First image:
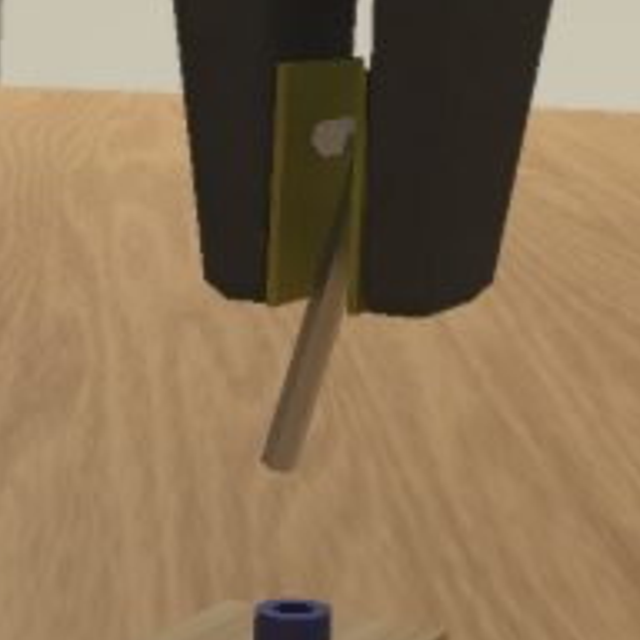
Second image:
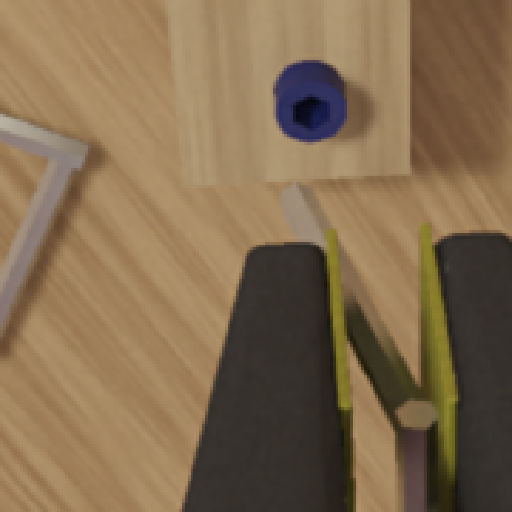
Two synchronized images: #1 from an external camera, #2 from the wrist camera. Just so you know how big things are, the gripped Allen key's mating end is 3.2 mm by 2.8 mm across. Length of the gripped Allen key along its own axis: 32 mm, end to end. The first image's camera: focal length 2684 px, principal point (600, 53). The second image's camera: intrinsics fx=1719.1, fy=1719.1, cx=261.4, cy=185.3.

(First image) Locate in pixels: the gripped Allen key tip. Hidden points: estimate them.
(277, 467)

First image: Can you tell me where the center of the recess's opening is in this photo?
(293, 608)

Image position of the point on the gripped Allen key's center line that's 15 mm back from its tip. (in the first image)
(327, 302)

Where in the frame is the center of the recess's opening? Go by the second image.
(311, 112)

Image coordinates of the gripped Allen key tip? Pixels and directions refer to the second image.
(295, 196)

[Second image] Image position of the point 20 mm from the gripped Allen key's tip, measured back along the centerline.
(370, 340)

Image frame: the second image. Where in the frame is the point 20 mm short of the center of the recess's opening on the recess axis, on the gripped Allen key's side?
(320, 245)

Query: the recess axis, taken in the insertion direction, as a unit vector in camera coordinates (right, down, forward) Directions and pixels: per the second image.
[-0.01, -0.57, 0.82]

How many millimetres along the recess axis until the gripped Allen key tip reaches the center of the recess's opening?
12.0 mm

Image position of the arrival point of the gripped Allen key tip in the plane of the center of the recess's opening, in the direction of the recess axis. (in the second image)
(291, 119)

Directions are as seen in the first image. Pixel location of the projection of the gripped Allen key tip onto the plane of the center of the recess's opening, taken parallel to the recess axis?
(270, 607)

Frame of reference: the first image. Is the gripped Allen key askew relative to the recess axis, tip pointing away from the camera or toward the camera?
away

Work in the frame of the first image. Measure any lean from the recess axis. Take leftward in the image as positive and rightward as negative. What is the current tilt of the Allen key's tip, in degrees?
14°

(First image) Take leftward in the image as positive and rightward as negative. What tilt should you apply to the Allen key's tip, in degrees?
-14°

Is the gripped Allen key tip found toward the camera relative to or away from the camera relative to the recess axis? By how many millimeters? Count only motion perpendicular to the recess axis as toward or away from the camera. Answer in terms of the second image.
away, 0.6 mm

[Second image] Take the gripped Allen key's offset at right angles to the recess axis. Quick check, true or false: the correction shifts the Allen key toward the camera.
True
